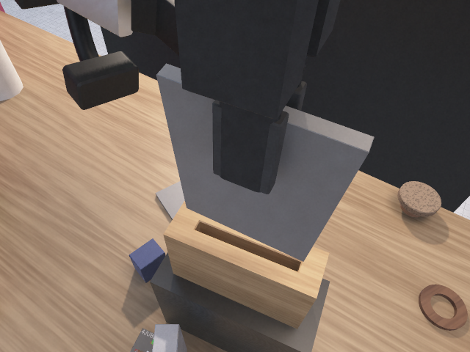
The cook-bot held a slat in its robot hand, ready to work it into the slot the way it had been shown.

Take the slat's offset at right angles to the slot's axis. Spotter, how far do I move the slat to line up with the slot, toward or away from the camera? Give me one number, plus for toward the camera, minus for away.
-8.5 mm
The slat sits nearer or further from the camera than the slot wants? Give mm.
Nearer, 8.5 mm.
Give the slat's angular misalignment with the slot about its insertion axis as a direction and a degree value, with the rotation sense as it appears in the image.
clockwise 3 deg
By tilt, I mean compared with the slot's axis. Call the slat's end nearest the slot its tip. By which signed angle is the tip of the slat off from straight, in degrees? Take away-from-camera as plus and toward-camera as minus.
+7°
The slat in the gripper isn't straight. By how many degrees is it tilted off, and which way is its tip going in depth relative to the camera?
7°, tip away from the camera
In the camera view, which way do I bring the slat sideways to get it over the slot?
To the right
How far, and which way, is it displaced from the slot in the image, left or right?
2.0 mm left
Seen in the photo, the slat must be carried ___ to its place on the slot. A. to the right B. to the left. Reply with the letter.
A
